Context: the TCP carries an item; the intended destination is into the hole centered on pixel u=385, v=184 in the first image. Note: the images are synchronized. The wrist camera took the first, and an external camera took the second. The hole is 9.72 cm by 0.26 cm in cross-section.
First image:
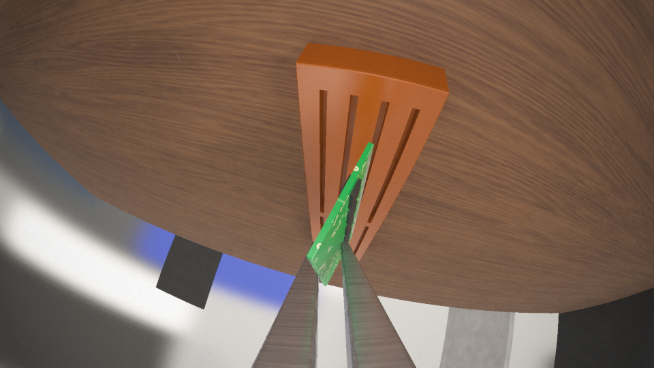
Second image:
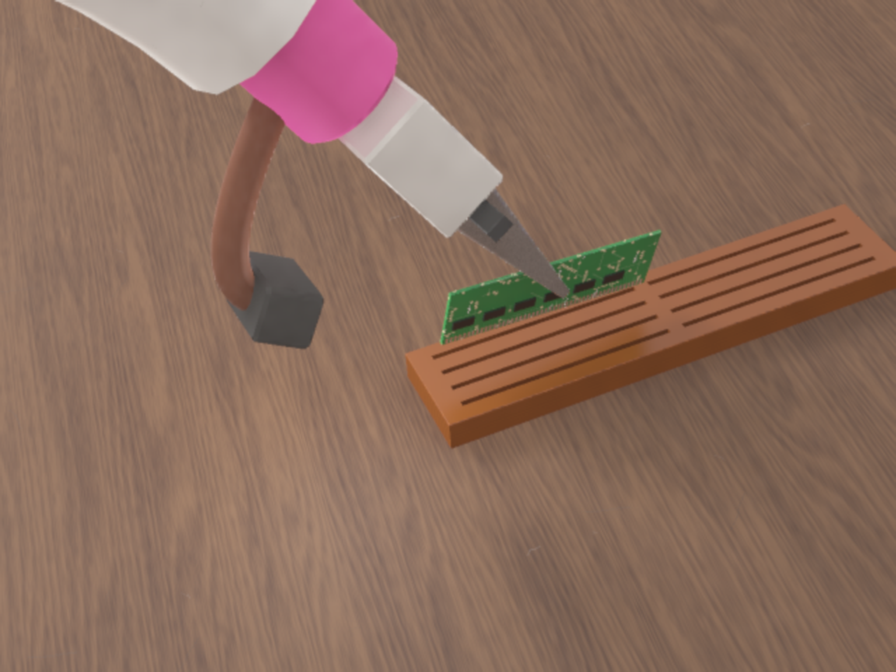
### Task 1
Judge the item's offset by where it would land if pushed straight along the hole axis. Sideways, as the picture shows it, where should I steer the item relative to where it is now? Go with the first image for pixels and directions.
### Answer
Further right
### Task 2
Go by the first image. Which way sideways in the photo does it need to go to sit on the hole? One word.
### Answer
right
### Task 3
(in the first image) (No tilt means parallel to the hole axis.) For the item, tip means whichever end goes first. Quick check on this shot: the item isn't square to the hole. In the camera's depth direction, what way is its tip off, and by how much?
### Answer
Toward the camera, 3°
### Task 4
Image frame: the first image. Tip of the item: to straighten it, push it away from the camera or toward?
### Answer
Away
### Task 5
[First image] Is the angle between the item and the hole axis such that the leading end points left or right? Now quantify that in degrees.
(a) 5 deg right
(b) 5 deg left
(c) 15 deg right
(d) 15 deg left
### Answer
c
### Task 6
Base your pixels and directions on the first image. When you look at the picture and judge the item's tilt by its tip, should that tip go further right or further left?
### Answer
The tip should go further left.
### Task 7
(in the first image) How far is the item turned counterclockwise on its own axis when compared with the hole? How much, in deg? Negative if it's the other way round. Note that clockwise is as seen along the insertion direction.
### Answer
1
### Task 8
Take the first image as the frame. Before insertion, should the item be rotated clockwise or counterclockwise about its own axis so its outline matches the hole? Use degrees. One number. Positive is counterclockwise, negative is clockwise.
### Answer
-1
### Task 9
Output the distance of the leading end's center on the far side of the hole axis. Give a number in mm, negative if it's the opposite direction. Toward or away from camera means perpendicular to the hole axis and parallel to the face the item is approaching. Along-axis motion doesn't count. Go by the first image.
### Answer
-2
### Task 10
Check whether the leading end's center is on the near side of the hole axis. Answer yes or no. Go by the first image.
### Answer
Yes
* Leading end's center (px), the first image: (357, 207)
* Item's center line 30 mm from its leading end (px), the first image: (325, 268)
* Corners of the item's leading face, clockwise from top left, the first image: (367, 146), (373, 148), (352, 235), (349, 234)
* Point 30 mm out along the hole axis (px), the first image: (376, 244)
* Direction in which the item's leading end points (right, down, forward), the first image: [0.46, -0.80, 0.37]
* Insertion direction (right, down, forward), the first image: [0.23, -0.85, 0.48]
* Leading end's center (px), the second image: (544, 312)
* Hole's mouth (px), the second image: (535, 322)
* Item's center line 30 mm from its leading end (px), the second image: (556, 268)
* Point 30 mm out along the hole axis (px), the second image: (534, 269)
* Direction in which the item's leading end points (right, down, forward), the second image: [-0.10, 0.57, 0.81]
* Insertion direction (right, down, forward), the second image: [0.07, 0.73, 0.68]
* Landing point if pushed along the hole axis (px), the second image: (545, 338)
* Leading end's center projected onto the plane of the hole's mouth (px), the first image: (363, 178)
